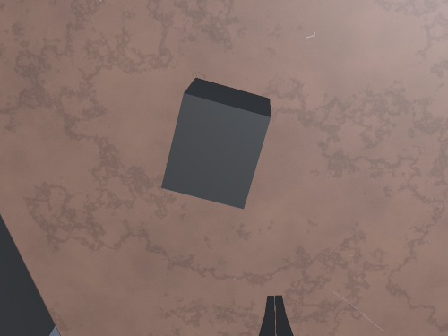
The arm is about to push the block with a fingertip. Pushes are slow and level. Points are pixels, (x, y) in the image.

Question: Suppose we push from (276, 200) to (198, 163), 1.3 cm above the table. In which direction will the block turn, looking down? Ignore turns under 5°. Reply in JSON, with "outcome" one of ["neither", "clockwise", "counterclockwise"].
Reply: {"outcome": "clockwise"}

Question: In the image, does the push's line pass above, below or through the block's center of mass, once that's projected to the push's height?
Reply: Below it

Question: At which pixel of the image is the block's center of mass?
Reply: (218, 140)

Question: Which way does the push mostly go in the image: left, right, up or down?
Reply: left
